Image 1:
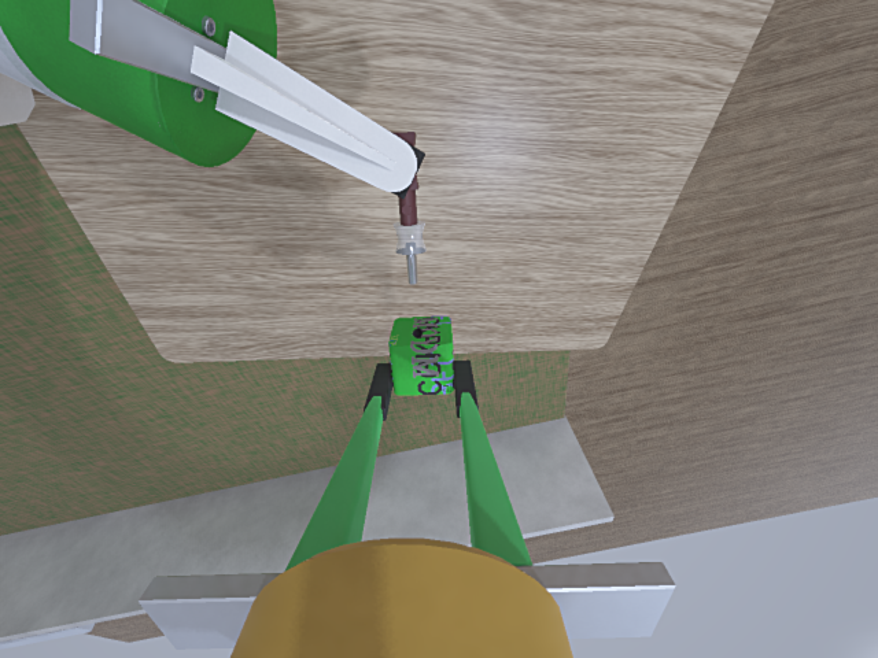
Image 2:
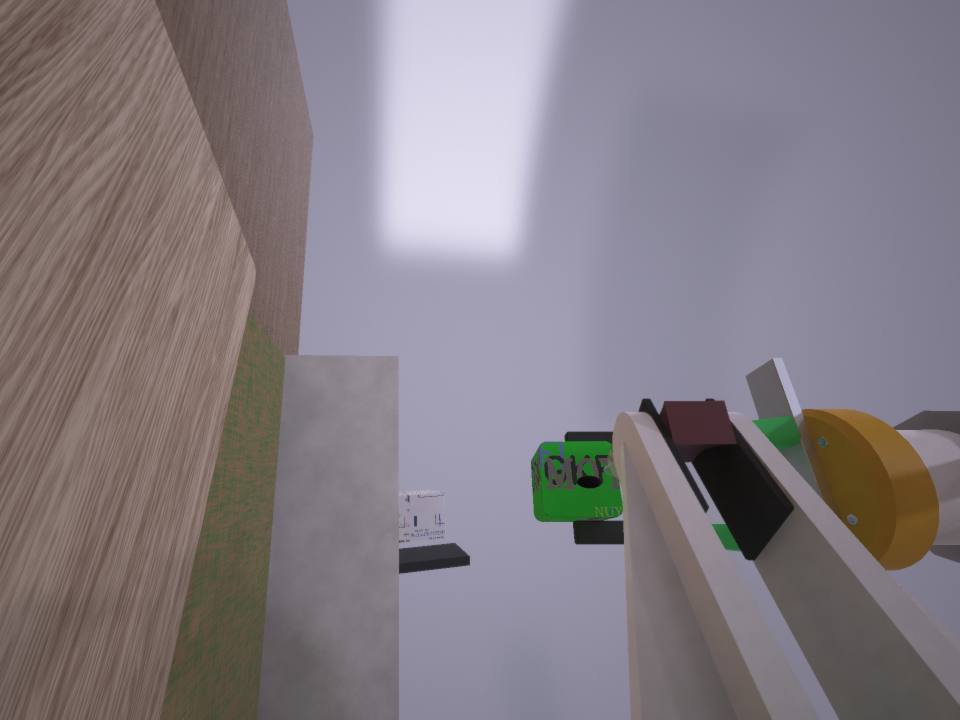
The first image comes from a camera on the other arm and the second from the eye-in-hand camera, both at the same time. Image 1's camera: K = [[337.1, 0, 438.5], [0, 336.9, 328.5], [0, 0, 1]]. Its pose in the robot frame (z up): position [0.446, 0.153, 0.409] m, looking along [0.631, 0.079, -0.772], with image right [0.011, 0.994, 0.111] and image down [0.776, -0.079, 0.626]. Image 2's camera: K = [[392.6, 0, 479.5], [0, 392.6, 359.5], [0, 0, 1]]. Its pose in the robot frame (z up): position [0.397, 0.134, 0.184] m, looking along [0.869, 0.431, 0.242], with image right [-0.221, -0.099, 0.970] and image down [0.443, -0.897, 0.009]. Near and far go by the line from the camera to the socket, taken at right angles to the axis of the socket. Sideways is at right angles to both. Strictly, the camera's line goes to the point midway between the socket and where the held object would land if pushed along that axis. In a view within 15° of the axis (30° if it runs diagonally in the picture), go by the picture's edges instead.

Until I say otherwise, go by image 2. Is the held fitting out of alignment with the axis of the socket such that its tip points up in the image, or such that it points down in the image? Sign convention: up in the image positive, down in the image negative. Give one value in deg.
0
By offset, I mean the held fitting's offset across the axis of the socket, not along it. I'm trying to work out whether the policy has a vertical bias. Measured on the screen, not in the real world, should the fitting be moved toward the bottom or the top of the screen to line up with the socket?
Top
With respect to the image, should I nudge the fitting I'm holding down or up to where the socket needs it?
up
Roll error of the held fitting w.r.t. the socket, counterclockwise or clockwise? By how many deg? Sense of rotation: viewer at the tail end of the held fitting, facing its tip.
0°
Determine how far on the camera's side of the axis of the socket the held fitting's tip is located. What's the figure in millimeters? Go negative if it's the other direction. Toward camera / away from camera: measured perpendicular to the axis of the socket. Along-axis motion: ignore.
-2.5
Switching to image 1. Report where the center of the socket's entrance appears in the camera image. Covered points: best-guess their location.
(417,332)
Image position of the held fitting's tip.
(413,281)
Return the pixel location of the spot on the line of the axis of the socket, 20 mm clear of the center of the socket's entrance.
(415,297)
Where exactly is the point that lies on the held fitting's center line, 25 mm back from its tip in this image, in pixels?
(409,227)
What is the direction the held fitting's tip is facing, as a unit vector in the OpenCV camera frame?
[0.03, 0.90, 0.44]
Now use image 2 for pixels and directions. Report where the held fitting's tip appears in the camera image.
(616,470)
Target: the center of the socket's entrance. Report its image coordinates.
(589,482)
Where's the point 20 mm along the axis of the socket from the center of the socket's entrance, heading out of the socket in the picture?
(601,474)
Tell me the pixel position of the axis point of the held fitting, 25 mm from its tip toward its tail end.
(641,456)
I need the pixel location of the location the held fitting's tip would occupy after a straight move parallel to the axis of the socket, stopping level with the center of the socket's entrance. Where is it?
(595,482)
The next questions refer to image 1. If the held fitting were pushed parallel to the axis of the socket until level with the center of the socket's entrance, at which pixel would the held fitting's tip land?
(417,335)
